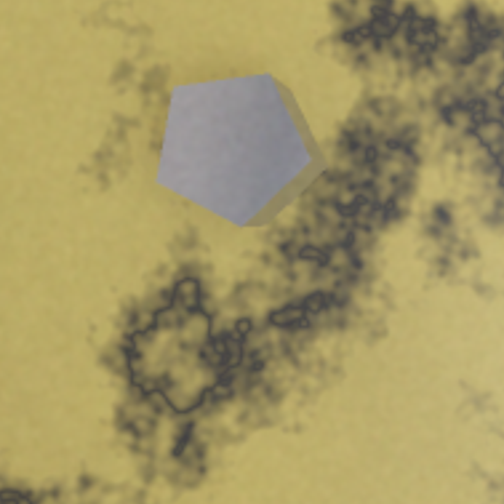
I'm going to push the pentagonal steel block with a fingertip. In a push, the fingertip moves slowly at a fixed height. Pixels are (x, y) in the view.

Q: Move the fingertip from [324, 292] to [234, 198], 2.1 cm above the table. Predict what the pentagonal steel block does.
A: It slides, and turns clockwise by about 35° (seen from above).
